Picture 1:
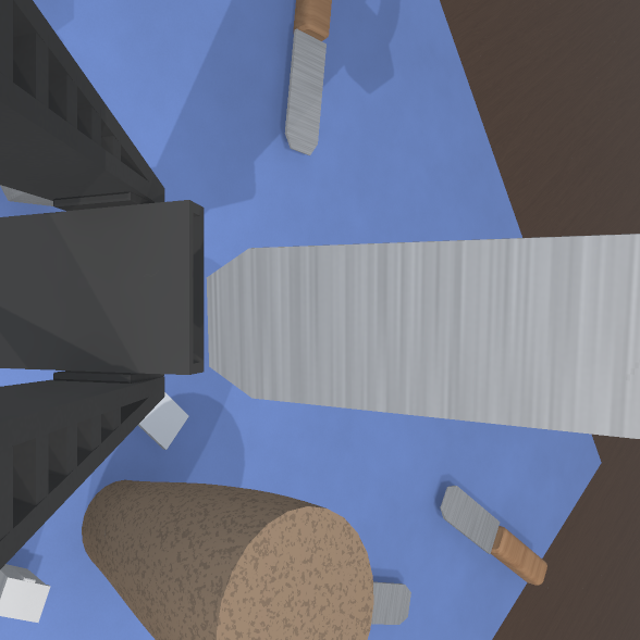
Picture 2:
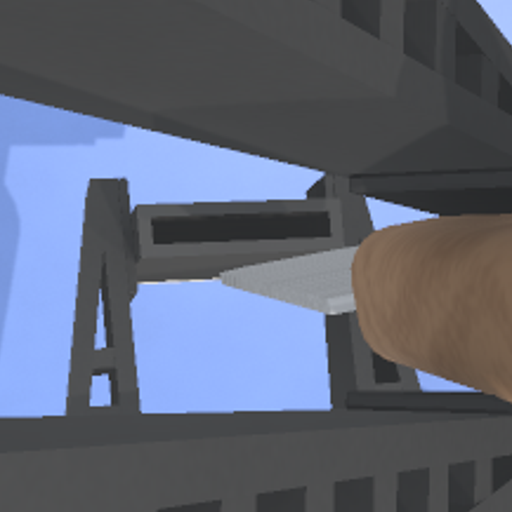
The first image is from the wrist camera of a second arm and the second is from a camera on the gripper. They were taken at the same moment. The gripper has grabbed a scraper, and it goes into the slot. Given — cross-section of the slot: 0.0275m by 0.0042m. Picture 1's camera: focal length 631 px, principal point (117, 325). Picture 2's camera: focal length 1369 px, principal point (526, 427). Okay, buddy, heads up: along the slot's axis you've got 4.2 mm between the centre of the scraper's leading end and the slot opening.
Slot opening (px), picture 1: (196, 288)
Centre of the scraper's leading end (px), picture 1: (208, 322)
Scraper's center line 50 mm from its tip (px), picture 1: (561, 334)
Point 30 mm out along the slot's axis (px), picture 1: (371, 283)
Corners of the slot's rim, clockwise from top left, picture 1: (193, 212), (200, 216), (200, 362), (193, 363)
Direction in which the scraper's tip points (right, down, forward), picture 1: [-0.83, -0.04, 0.56]
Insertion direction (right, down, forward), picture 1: [-0.90, 0.00, 0.44]
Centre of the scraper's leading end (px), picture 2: (291, 260)
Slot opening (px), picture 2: (243, 227)
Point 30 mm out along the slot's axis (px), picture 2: (276, 198)
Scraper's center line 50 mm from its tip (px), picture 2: (386, 275)
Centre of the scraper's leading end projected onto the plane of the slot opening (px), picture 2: (286, 263)
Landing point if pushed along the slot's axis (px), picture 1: (185, 322)
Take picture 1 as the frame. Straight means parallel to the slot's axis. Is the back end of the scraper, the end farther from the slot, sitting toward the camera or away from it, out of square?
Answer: Toward the camera
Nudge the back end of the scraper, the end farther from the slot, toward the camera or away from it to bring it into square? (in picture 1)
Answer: Away from it
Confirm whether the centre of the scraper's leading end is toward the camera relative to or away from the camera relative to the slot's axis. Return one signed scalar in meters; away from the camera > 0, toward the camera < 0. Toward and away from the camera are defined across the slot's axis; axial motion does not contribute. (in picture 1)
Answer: -0.0062
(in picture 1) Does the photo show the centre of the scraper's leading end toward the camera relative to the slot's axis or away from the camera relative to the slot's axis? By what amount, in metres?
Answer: Toward, 0.0062 m
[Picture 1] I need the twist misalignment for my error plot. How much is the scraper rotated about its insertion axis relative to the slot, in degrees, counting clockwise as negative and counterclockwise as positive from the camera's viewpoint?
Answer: 8°
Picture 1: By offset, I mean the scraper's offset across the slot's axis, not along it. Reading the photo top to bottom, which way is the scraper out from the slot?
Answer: Toward the bottom
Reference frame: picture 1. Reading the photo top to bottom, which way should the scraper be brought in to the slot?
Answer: Toward the top
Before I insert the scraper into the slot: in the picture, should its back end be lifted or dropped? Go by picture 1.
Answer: Lifted
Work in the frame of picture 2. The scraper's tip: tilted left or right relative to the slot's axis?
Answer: Left
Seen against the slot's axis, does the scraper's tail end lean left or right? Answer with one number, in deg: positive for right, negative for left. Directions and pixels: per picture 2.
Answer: 3
